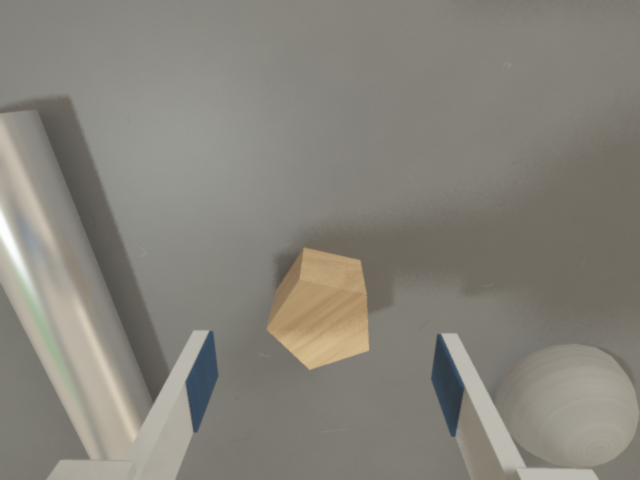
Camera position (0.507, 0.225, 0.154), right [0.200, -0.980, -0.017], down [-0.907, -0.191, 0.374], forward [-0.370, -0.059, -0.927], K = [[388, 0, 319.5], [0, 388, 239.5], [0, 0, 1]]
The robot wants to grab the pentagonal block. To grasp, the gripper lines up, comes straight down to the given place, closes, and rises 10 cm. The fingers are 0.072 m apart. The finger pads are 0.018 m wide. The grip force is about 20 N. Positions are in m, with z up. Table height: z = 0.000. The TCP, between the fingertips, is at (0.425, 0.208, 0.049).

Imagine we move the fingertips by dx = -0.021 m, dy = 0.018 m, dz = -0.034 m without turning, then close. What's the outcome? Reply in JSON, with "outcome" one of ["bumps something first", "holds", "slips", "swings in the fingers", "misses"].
{"outcome": "bumps something first"}

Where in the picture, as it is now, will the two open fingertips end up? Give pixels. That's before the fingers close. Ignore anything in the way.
(190, 334) and (357, 336)

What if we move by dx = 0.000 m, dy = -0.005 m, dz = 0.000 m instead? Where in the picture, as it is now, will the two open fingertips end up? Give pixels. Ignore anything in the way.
(229, 356) and (447, 359)

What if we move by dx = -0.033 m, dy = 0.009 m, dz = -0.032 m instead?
(207, 364) and (371, 366)

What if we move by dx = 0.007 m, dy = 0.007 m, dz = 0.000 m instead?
(198, 332) and (420, 335)

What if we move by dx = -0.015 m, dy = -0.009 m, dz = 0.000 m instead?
(238, 393) and (446, 396)

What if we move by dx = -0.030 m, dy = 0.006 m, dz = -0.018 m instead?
(206, 381) and (385, 384)

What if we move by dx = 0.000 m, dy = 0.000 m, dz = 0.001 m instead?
(215, 356) and (434, 359)

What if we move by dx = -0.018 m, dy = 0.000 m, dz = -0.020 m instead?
(225, 357) and (406, 360)

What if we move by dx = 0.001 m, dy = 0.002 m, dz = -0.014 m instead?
(222, 325) and (420, 327)
